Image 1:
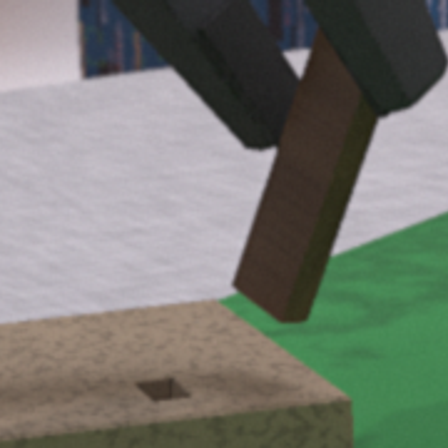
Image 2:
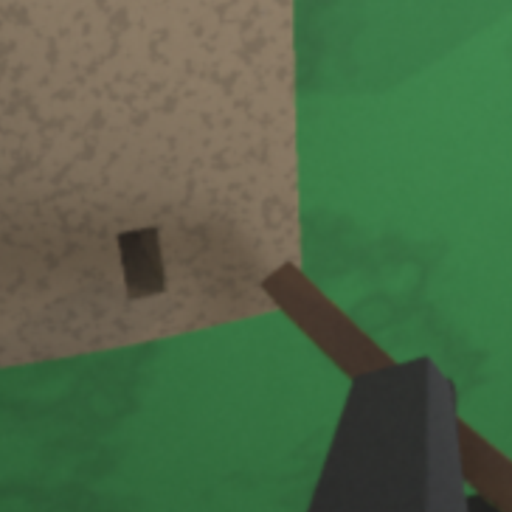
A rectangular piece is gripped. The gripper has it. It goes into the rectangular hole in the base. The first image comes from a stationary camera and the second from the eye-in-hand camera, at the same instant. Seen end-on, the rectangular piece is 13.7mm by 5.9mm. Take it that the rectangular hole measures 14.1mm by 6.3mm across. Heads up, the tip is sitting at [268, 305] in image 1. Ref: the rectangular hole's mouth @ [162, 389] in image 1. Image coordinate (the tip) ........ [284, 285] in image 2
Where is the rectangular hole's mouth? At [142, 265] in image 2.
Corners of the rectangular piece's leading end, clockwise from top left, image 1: [233, 288], [255, 286], [304, 322], [281, 324]
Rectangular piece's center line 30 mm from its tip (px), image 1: [327, 134]
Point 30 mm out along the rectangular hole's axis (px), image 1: [154, 207]
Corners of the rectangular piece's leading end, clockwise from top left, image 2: [261, 281], [287, 261], [306, 288], [282, 308]
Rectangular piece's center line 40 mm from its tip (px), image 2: [485, 470]
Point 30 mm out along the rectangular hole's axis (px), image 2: [212, 401]
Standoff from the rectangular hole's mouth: 11.9 mm
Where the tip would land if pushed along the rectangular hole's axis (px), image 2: [253, 239]
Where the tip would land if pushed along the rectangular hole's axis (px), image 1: [270, 376]
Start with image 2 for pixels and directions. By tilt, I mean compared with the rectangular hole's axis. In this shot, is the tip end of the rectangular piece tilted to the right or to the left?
It's tilted to the left.
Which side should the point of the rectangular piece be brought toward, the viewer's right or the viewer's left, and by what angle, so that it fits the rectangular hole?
The viewer's right, 10.7°
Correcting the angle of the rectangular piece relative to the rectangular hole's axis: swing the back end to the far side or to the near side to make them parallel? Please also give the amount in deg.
Near side, 18.8°
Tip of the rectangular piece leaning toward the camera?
Yes
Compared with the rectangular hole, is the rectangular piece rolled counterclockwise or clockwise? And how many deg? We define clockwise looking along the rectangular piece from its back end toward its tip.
Counterclockwise, 24.0°
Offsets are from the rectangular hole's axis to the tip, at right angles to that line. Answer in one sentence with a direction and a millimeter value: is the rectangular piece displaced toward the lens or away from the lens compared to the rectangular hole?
It is displaced 5.0 mm away from the lens.
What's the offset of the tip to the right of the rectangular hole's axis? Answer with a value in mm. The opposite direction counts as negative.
17.3
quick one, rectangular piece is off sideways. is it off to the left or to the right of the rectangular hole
to the right
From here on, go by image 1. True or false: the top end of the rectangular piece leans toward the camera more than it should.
True
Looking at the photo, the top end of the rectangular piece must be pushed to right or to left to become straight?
left
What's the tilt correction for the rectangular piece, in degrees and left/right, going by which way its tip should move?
18.9° right
